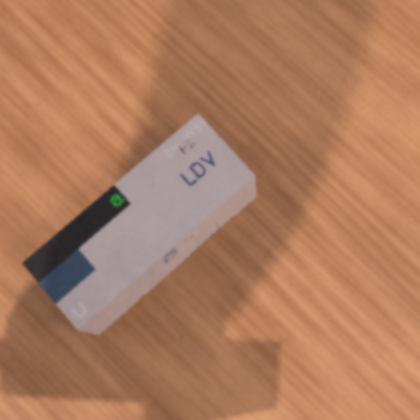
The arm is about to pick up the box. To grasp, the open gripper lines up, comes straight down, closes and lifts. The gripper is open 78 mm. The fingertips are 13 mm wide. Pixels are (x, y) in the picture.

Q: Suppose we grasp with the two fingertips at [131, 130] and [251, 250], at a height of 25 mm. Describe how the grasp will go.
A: It's held firmly, and lifts cleanly.
